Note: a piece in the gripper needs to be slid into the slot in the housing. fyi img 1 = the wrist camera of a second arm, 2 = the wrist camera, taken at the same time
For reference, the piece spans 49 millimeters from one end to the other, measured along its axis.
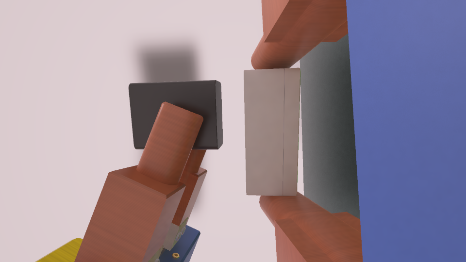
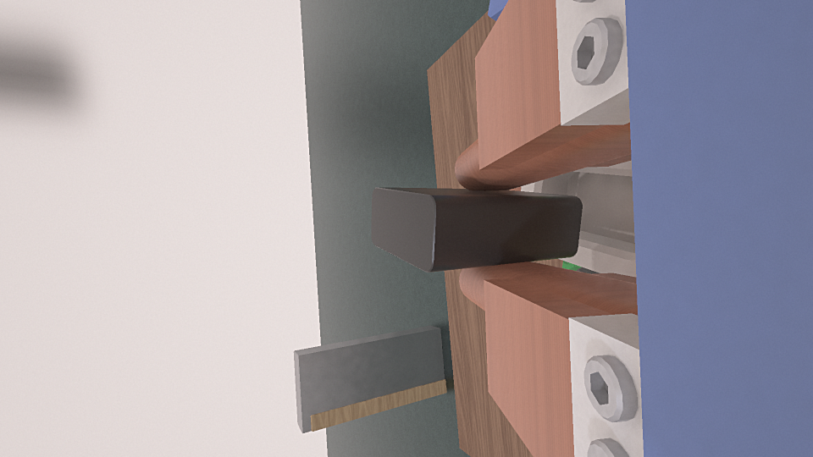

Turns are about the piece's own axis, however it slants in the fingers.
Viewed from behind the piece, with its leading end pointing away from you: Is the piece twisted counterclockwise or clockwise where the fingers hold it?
Clockwise
